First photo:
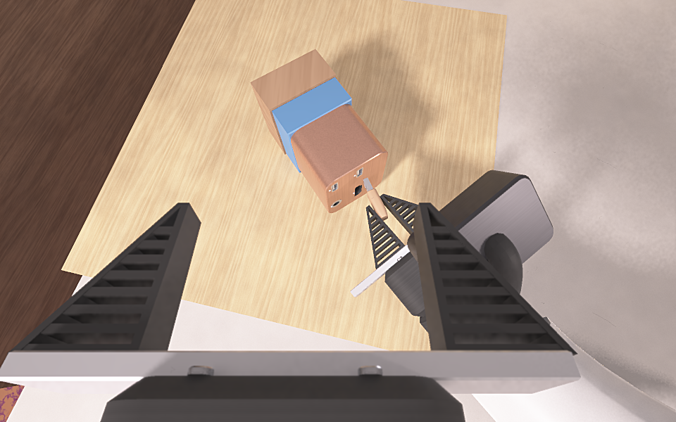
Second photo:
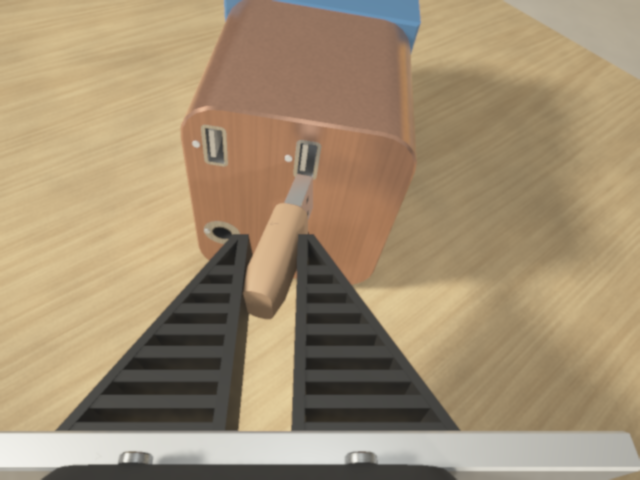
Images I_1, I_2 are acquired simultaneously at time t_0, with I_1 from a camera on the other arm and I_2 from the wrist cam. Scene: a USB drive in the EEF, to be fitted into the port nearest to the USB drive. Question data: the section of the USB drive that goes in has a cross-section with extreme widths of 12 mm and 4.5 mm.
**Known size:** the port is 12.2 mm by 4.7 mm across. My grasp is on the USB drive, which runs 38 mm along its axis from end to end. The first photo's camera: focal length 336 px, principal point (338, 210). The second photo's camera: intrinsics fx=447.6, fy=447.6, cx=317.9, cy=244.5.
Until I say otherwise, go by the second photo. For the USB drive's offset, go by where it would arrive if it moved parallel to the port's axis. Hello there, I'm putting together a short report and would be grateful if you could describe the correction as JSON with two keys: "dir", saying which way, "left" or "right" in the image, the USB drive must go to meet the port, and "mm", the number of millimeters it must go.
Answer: {"dir": "left", "mm": 0.8}
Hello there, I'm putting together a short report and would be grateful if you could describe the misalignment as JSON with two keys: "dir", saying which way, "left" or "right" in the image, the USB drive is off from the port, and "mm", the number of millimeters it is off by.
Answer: {"dir": "right", "mm": 0.8}
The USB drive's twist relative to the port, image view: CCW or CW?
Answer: CCW
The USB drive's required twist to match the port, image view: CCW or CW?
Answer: CW
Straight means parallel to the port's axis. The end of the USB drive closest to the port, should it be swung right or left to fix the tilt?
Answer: It should be swung left.
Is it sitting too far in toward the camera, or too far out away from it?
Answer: Too far out away from it
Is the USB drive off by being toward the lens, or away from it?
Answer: Away from the lens, 3.4 mm.
